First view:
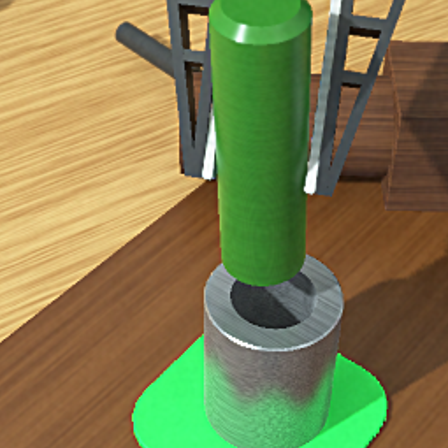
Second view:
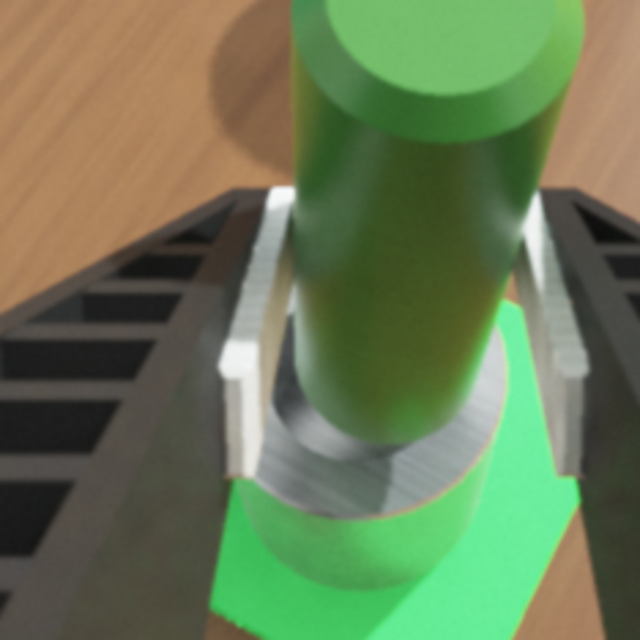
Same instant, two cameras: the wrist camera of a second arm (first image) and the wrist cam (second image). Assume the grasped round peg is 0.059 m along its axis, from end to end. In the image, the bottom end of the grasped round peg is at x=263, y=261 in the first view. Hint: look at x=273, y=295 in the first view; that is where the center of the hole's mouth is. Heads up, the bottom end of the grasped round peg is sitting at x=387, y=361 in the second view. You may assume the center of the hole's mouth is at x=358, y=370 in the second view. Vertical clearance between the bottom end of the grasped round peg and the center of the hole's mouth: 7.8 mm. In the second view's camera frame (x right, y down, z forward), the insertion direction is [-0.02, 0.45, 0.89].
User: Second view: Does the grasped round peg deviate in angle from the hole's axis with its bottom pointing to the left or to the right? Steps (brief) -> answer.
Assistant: Bottom at x=387, y=361
50 mm back along its center line: x=428, y=80
If it were straight, that would be at x=394, y=95
The difference has a component of 34.7 px to the right
At about 16.67 px/mm, that's 34.7 / 16.67 = 2.1 mm
Its top leans asin(2.1 / 50) = 2° that way, so its bottom points to the left
=> left
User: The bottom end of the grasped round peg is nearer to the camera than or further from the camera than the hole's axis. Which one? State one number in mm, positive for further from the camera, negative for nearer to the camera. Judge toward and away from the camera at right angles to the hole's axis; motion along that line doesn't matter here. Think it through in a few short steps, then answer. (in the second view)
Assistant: The second view: bottom at x=387, y=361, hole at x=358, y=370
The first view: bottom at x=263, y=261, hole at x=273, y=295
Let g be the gap along the axis, d the offset away from the second view's camera, and s the offset to the right in the second view
s ≈ 2.6 mm
In the second view it looks 0.7 mm out along the axis: 0.31 g + 0.95 d - 0.03 s = 0.7
In the first view it looks 6.6 mm out along the axis: 0.67 g - 0.74 d + 0.06 s = 6.6
Solving: g = 7.7 mm, d = -1.7 mm
=> -1.7
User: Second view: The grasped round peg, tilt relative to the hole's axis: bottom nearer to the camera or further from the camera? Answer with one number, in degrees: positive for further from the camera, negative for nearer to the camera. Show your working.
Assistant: If it were straight, the grasped round peg would be seen about 18° from end-on
It's seen about 20° from end-on
Its top leans 20 - 18 = 2° further from the camera, so its bottom points nearer to the camera
=> -2
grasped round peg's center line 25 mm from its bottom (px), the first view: x=262, y=166
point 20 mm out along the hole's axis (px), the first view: x=278, y=224
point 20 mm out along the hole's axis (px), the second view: x=356, y=294
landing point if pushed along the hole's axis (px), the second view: x=386, y=387
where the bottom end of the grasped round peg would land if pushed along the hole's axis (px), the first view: x=262, y=288
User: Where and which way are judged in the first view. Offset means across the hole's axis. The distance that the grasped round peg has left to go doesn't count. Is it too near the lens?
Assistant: No
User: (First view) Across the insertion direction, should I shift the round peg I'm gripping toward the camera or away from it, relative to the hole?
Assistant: I should shift it toward the camera.
